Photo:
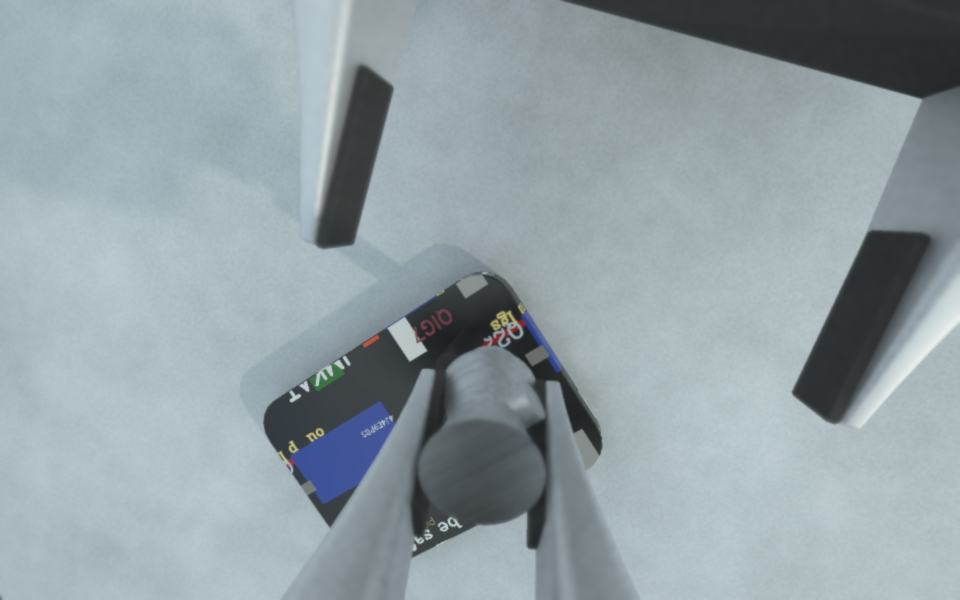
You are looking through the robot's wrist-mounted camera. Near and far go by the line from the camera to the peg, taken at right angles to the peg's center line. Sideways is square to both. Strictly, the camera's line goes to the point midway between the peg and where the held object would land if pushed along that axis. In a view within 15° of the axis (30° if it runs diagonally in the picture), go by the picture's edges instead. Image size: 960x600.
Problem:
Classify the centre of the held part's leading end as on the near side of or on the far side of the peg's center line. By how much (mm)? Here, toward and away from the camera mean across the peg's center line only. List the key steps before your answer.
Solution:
Leading end at (490, 372), peg at (450, 368)
Gap along the axis ≈ 3.7 mm
Pushed straight on, it lands at (493, 366)
Its miss has a component of 24.1 px to the near side
Scale that way ≈ 4.64 px/mm
Offset = 24.1 / 4.64 = 5.2 mm
So: Near side, 5.2 mm
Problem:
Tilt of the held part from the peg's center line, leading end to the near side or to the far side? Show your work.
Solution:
Leading end at (490, 372)
30 mm back along its center line: (481, 472)
If it were straight, that would be at (457, 442)
The difference has a component of 14.7 px to the far side
At about 6.59 px/mm, that's 14.7 / 6.59 = 2.2 mm
Its back end leans asin(2.2 / 30) = 4° that way, so its leading end points to the near side
So: Near side
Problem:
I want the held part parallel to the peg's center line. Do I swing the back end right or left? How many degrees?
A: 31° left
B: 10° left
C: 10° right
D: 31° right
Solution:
B
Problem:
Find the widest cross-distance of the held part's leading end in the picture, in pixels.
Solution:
60 px
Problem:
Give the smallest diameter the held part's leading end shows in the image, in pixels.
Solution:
54 px
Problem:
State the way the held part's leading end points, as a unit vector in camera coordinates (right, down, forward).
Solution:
[0.06, -0.32, 0.94]
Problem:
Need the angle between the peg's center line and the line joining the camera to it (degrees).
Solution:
22°
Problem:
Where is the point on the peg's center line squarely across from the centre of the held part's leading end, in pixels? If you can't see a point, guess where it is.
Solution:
(446, 374)
